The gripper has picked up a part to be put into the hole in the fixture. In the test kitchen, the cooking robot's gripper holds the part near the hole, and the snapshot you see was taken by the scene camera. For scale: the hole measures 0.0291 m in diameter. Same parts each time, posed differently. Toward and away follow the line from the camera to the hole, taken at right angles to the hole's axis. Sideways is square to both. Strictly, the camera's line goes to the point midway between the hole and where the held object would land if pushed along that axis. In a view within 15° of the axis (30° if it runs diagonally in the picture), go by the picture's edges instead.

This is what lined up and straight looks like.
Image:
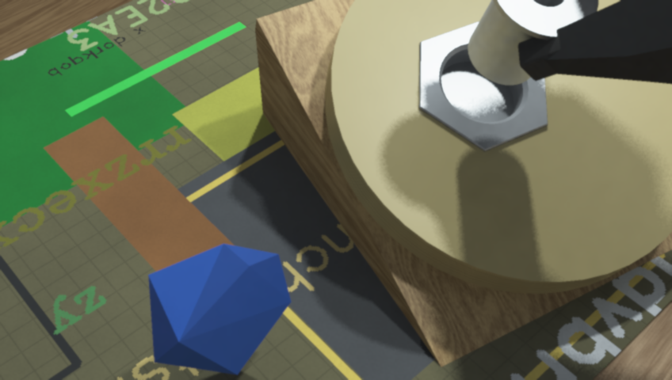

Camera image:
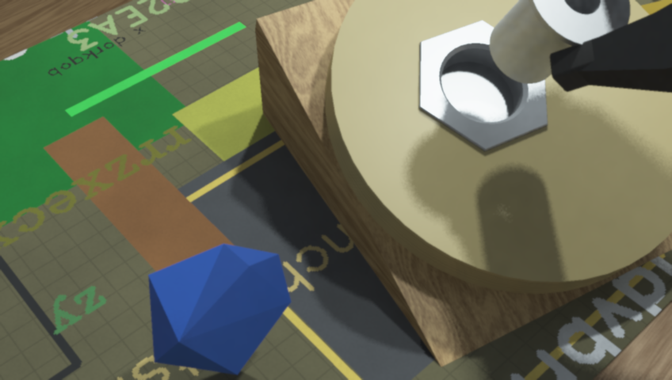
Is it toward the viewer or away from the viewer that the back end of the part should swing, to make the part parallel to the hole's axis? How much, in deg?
Away, 1 degree

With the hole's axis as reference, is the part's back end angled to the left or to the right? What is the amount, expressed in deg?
Right, 8 degrees
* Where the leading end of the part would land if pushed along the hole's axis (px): x=499, y=83
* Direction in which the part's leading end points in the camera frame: [-0.27, 0.30, 0.91]
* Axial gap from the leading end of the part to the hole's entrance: 20.9 mm

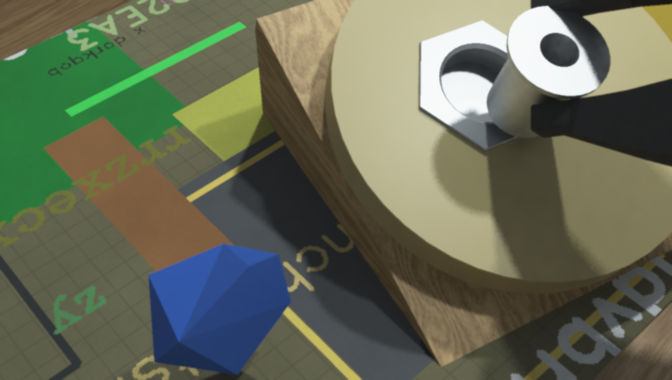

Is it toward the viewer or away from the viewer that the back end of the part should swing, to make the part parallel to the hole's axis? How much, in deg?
Toward, 1 degree

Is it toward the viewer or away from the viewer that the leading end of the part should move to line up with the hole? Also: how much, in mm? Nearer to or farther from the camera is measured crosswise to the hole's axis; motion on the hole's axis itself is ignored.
Away, 2.2 mm

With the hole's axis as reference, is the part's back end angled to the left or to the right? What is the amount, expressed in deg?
Left, 2 degrees
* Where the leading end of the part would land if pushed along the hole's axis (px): x=516, y=111
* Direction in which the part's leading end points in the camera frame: [-0.14, 0.42, 0.90]
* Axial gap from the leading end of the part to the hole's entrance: 2.9 mm

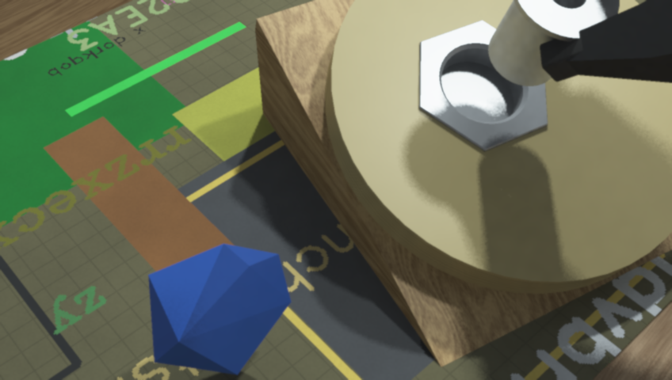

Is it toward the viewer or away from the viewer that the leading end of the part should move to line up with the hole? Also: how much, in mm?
Toward, 4.4 mm

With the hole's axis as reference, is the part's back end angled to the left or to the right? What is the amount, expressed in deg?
Left, 1 degree
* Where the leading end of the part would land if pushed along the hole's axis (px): x=503, y=82
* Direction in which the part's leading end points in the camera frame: [-0.16, 0.39, 0.91]
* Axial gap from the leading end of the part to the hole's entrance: 17.6 mm

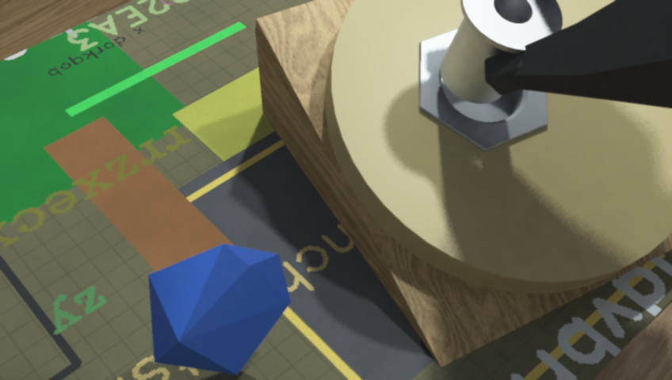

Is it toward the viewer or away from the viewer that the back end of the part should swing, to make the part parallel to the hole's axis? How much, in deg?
Toward, 6 degrees

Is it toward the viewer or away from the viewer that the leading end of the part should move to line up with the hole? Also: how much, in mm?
Away, 3.1 mm
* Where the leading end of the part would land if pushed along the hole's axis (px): x=469, y=82
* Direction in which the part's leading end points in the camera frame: [-0.21, 0.48, 0.85]
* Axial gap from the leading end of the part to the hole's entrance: 4.6 mm

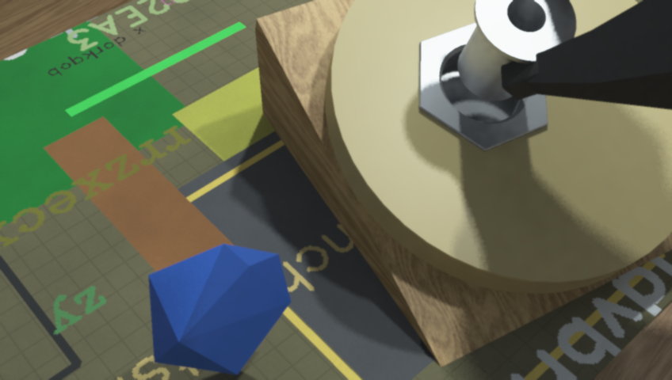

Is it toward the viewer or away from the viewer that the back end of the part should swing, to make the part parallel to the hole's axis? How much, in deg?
Away, 2 degrees

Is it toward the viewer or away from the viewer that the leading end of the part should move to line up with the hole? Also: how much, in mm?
Toward, 4.3 mm

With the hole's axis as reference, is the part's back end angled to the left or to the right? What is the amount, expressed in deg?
0 degrees
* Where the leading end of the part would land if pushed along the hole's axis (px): x=488, y=73
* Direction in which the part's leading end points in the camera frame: [-0.14, 0.36, 0.92]
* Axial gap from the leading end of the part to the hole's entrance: 2.2 mm
